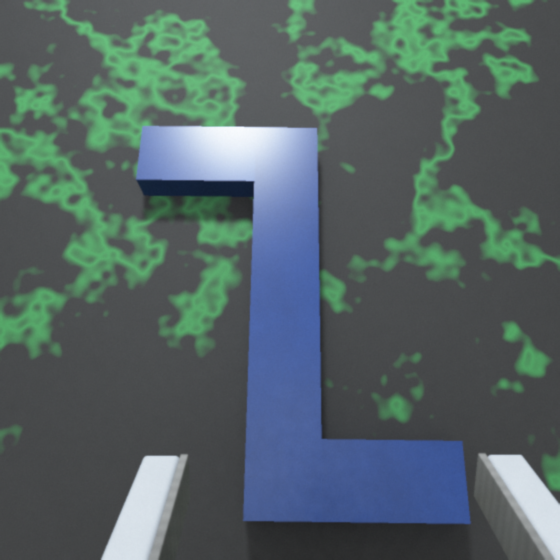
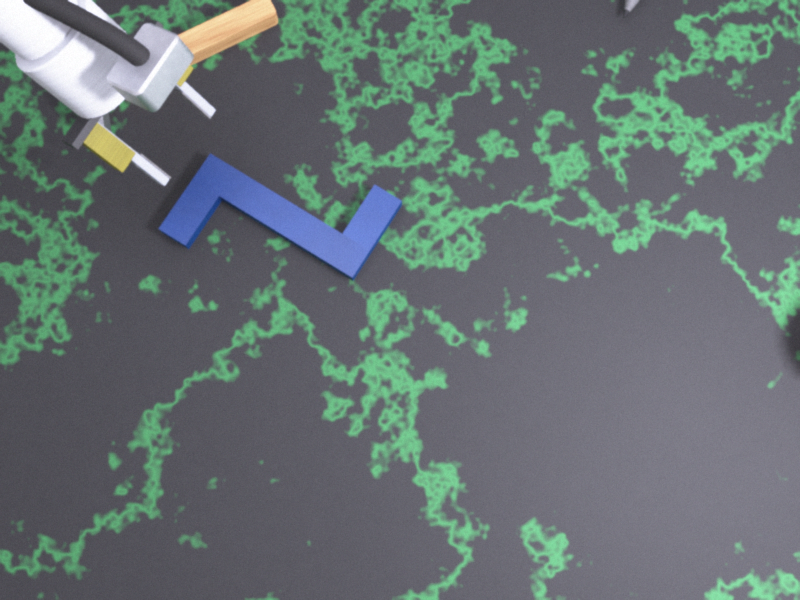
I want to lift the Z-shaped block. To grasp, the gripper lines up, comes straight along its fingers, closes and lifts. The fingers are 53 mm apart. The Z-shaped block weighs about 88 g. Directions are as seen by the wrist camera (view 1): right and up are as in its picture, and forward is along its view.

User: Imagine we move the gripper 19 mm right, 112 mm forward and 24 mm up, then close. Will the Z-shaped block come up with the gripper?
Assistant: No

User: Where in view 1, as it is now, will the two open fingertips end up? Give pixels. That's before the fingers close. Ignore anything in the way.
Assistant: (285, 310) and (419, 310)

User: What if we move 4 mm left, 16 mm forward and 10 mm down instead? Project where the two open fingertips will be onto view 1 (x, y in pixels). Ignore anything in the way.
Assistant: (184, 495) and (430, 494)

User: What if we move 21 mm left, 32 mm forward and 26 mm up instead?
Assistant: (125, 320) and (340, 320)

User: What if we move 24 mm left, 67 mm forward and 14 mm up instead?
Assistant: (148, 349) and (318, 349)
